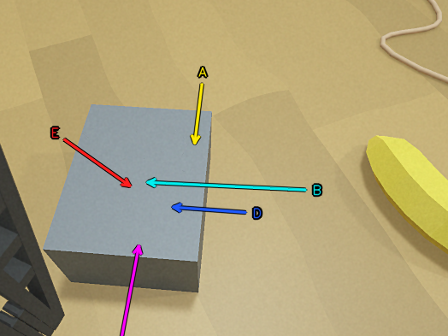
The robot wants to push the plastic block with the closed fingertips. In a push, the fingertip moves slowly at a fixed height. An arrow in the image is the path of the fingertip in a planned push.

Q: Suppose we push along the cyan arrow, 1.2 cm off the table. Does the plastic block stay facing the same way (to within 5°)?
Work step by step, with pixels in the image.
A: The push goes from (305, 189) to (148, 182).
In the image, it goes mostly left.
The center of mass is at (142, 195). Projected to the push's height, it's at (144, 201).
The push's line passes above the center of mass.
Pushing left, above the center of mass, turns it counterclockwise.
Answer: No
